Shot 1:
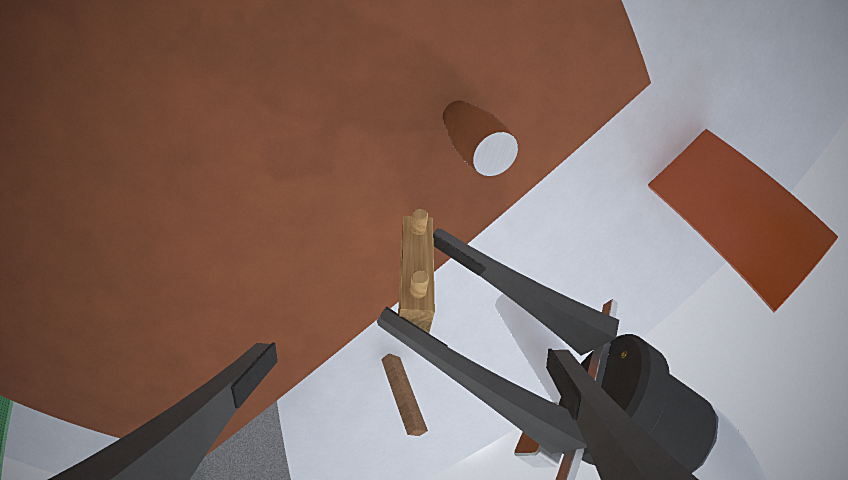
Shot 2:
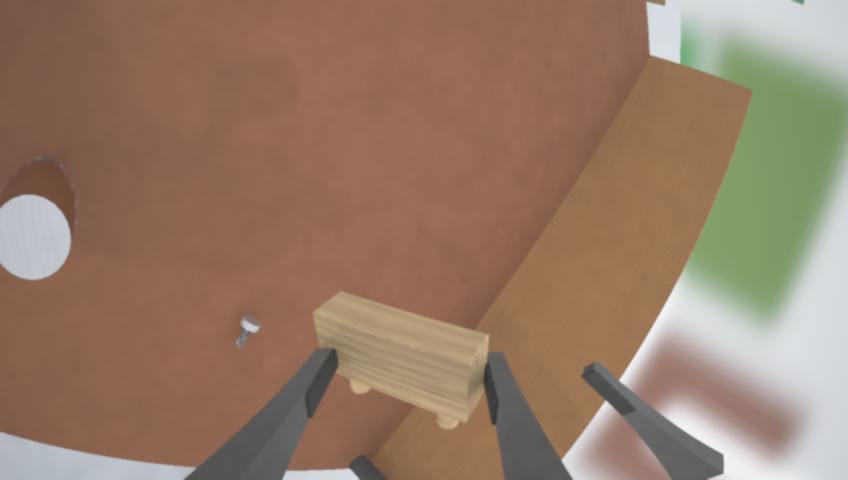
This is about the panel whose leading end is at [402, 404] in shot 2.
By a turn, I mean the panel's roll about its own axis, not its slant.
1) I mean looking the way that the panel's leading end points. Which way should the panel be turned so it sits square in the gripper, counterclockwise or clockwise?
counterclockwise
